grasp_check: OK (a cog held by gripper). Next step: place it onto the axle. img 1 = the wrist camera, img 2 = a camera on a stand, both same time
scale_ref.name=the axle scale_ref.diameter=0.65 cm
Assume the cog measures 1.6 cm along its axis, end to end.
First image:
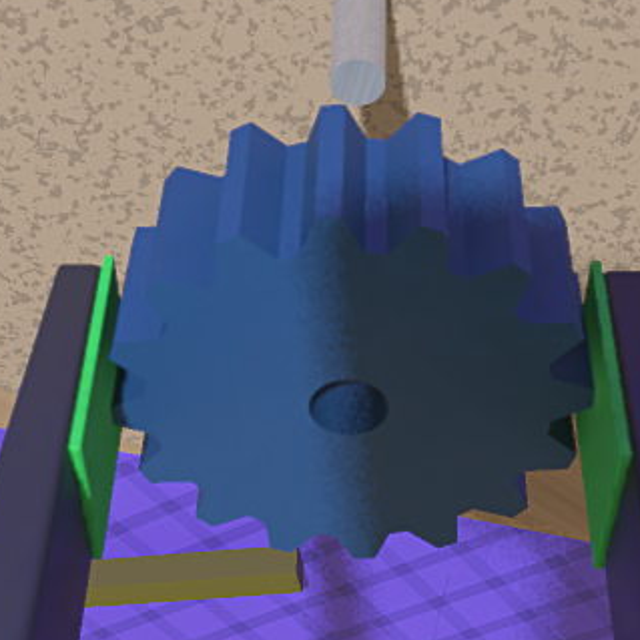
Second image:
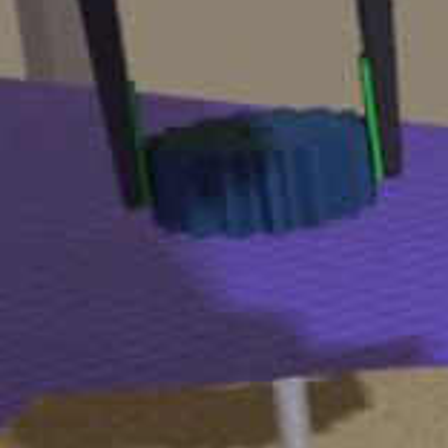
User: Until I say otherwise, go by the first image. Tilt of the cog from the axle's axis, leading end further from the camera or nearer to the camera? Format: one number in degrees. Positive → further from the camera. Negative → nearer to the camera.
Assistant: 2
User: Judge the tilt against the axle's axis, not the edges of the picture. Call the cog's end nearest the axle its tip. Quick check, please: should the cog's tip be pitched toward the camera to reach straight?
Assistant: Yes
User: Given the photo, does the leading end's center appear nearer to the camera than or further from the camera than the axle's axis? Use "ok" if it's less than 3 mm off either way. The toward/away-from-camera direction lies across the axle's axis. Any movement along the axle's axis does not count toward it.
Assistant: ok
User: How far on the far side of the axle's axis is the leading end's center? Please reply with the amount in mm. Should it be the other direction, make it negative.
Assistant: 0
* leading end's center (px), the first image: (351, 291)
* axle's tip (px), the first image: (357, 82)
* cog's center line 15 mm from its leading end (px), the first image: (348, 399)
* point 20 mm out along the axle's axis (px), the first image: (354, 193)
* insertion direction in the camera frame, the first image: [0.05, -0.72, 0.69]
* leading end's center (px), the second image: (266, 211)
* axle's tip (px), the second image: (288, 381)
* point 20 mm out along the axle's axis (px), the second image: (276, 285)
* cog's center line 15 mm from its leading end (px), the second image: (256, 136)
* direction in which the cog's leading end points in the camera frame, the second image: [0.08, 0.95, 0.32]
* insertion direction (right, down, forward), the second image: [0.08, 0.96, 0.28]
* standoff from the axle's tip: 35 mm
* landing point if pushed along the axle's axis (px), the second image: (288, 381)
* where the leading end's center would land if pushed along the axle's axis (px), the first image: (357, 84)
